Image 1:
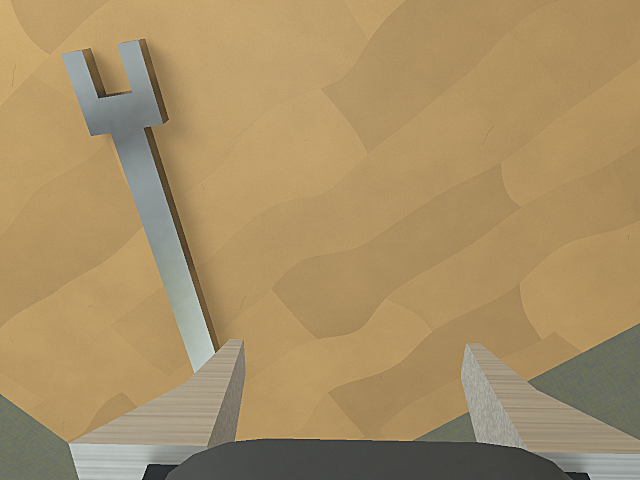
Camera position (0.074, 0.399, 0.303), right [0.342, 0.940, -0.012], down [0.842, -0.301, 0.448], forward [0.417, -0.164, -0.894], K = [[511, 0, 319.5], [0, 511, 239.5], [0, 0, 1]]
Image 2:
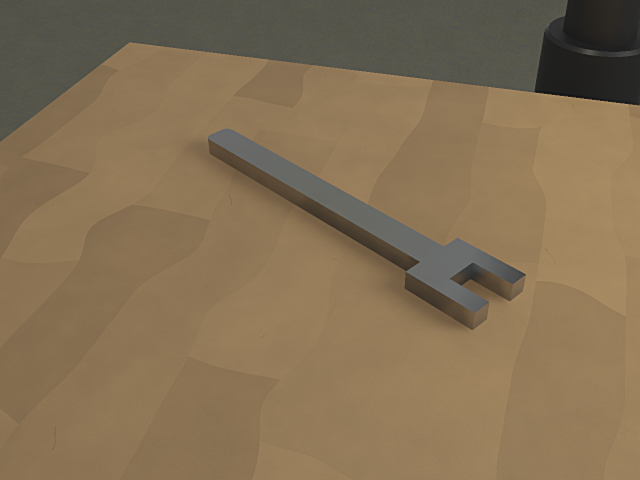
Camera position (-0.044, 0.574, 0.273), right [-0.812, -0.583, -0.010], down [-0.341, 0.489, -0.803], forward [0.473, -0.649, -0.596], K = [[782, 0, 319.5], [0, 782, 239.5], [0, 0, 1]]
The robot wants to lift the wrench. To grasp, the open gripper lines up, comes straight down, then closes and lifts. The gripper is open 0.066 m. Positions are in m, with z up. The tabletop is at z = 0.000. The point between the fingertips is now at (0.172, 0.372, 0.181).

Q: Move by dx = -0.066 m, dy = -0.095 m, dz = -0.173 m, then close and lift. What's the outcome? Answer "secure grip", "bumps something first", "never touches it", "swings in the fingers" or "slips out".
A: bumps something first

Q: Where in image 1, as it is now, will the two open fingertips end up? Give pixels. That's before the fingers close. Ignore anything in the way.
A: (92, 119) and (205, 121)
